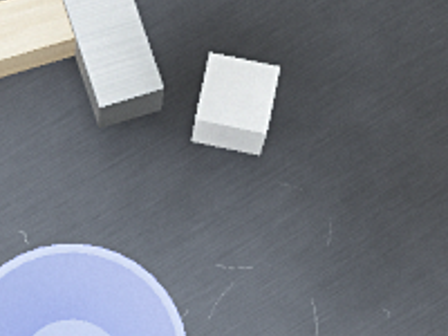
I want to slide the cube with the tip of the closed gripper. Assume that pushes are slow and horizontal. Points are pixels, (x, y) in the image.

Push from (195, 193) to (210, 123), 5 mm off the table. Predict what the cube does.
It slides, and turns clockwise by about 30° (seen from above).
